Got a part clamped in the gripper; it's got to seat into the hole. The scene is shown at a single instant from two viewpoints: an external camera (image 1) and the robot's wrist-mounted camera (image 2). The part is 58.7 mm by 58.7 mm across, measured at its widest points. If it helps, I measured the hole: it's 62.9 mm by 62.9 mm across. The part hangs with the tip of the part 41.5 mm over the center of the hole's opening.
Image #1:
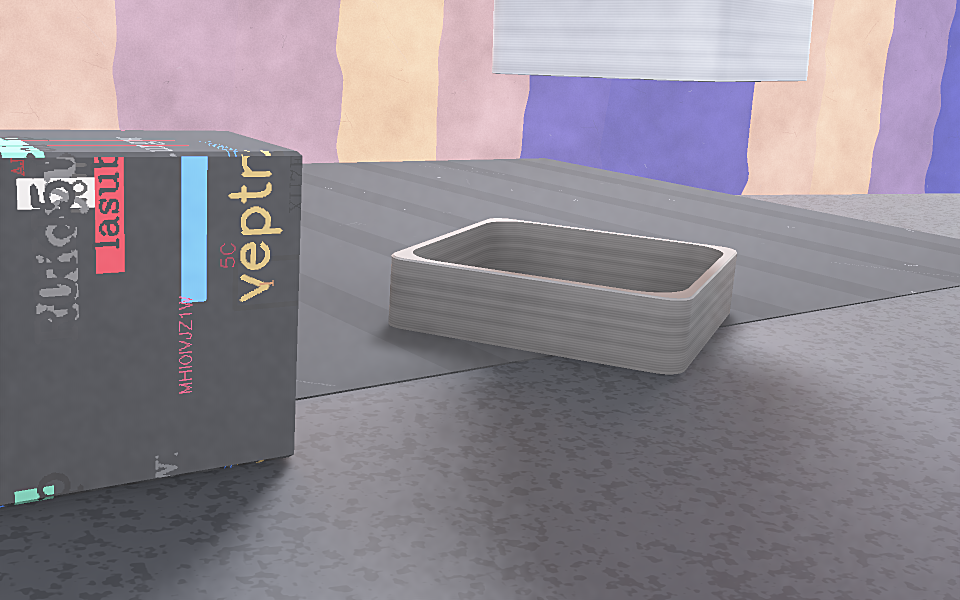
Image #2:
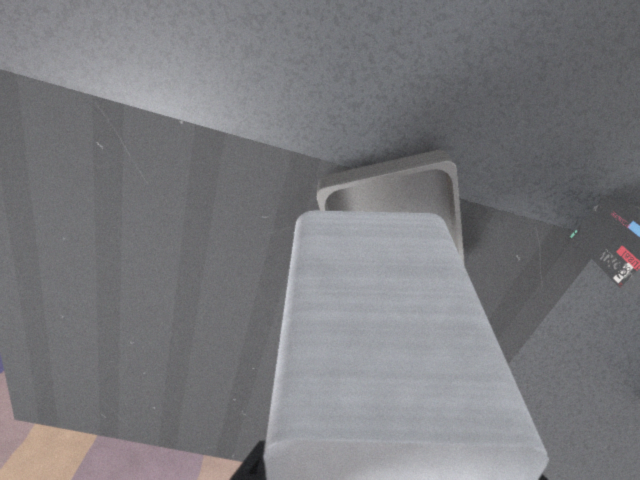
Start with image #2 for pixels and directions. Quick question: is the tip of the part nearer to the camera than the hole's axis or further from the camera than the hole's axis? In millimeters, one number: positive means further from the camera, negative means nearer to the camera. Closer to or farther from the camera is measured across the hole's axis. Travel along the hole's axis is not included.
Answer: -10.1

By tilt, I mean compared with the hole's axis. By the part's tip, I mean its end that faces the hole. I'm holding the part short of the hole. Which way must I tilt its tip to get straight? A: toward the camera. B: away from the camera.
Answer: B

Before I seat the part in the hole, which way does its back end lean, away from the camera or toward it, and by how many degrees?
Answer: Away from the camera, by 2.6 degrees.

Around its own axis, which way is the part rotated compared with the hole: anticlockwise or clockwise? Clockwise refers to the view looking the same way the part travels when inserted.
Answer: clockwise

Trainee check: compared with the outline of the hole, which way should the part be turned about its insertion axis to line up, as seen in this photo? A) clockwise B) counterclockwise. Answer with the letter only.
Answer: B
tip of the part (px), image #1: (651, 77)
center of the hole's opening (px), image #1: (575, 251)
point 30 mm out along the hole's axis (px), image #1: (586, 125)
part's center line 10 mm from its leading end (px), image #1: (654, 34)
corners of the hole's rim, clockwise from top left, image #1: (398, 255), (498, 218), (729, 249), (679, 297)
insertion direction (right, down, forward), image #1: [-0.07, 0.97, 0.24]
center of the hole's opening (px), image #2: (394, 234)
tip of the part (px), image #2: (366, 271)
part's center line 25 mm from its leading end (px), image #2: (370, 314)
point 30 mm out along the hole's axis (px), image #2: (402, 268)
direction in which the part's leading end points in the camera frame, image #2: [0.02, -0.57, 0.82]
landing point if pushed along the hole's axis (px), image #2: (360, 223)
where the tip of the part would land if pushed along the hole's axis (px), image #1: (634, 247)

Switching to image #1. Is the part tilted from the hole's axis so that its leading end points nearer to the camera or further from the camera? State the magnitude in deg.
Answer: 0.7° nearer

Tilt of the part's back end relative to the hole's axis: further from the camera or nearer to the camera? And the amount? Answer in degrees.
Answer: 0.7° further
